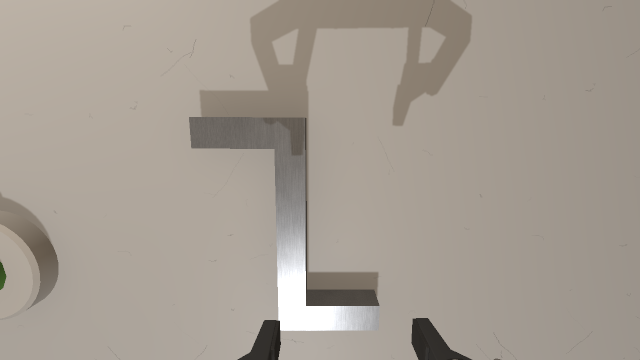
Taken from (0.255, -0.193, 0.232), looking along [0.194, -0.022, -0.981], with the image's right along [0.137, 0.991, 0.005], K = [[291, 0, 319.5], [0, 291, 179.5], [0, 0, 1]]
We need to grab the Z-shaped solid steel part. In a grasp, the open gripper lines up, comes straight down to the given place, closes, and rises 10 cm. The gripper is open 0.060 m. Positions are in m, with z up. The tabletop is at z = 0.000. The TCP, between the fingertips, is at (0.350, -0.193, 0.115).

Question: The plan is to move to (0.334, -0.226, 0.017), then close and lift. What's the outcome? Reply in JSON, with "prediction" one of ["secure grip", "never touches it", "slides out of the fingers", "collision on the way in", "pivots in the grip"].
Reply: {"prediction": "secure grip"}

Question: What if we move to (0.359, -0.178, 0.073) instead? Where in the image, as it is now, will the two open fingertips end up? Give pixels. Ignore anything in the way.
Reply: (316, 293) and (416, 292)

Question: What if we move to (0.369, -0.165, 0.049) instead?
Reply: (337, 283) and (423, 282)

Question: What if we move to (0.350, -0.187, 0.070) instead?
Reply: (300, 278) and (398, 276)
